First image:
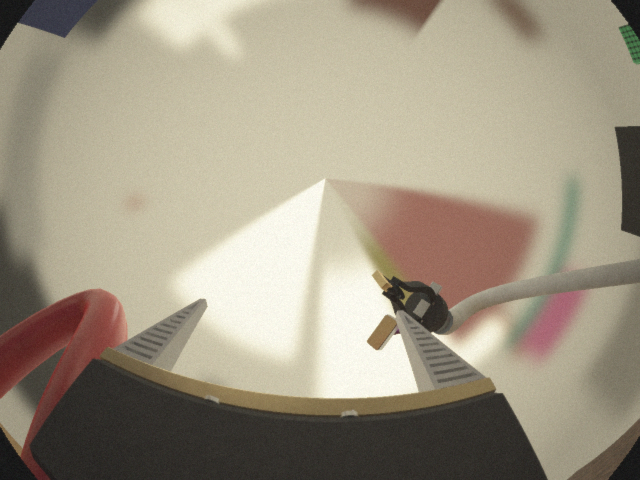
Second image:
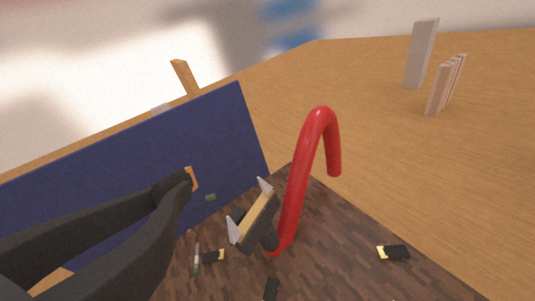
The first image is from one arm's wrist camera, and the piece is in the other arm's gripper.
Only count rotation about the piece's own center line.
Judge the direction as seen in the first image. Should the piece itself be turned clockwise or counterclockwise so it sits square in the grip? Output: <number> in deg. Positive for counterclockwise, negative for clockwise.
16

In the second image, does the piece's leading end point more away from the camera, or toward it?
Away
